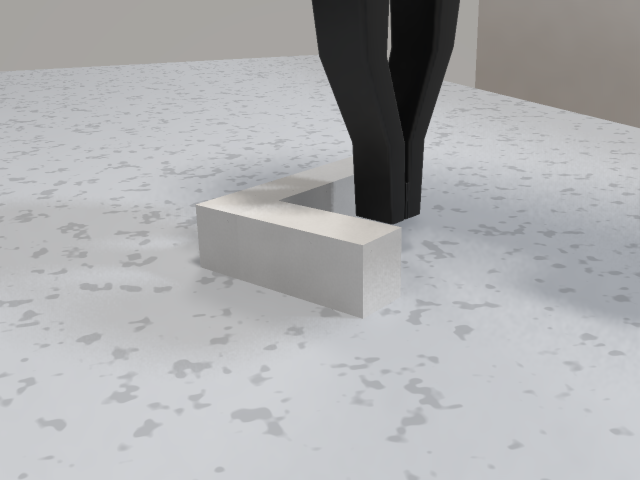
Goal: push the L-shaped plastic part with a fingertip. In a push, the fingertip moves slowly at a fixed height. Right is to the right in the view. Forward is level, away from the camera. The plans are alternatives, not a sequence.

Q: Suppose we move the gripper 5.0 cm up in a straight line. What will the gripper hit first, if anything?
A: Nothing

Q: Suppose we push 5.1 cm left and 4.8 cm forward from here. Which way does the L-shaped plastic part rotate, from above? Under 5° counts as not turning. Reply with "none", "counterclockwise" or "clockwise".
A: counterclockwise

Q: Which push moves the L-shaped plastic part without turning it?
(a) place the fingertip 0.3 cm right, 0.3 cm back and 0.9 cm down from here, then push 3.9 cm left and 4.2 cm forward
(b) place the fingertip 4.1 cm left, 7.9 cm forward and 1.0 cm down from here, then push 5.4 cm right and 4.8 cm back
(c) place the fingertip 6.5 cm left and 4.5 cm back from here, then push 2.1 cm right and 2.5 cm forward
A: (c)

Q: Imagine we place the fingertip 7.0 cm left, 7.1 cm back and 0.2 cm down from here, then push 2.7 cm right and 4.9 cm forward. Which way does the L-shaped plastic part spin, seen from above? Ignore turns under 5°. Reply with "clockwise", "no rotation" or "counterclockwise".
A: no rotation

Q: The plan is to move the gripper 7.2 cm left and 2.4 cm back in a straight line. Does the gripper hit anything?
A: Yes

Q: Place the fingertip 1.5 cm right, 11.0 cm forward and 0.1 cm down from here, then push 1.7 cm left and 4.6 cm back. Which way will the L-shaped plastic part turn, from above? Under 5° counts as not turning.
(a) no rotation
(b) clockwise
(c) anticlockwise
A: a

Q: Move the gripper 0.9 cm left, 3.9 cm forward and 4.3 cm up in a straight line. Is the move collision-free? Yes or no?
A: Yes

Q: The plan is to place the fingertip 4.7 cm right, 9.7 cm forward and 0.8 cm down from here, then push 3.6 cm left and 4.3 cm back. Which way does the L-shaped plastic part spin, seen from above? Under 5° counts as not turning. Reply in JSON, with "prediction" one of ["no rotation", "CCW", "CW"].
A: {"prediction": "no rotation"}

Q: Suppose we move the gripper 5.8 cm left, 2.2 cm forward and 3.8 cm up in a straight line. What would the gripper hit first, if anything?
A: Nothing

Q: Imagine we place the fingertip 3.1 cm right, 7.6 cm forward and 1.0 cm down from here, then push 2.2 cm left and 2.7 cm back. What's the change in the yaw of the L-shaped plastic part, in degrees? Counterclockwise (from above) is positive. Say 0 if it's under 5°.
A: 0

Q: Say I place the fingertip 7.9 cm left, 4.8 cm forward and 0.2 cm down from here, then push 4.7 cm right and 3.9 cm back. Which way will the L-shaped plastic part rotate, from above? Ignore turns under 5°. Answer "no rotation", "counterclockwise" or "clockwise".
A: no rotation

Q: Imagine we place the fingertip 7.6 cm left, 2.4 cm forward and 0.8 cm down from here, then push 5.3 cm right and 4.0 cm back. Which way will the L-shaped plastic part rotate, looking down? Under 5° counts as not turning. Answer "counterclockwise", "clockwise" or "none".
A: counterclockwise

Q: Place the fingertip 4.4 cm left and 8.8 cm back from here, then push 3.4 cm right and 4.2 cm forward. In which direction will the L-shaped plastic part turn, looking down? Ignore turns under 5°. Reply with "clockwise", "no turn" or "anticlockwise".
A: anticlockwise
